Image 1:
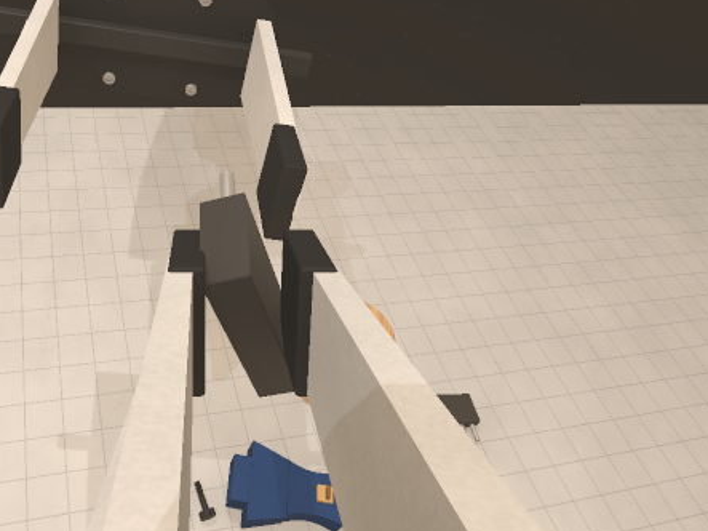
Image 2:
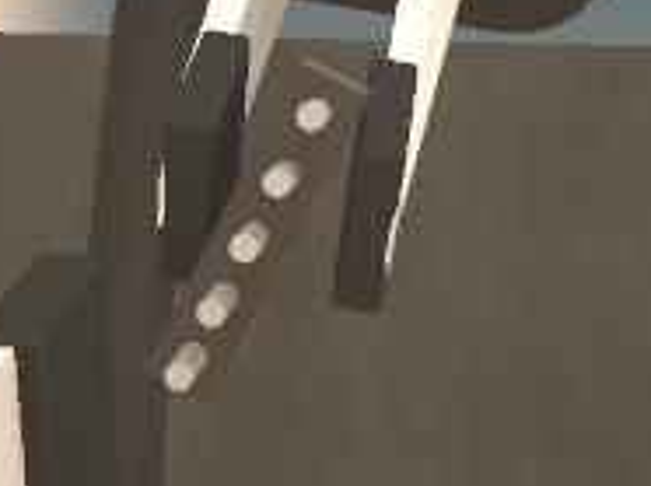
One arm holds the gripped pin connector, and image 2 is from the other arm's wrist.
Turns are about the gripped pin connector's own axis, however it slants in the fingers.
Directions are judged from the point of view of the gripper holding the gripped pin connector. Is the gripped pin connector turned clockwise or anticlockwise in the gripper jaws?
anticlockwise
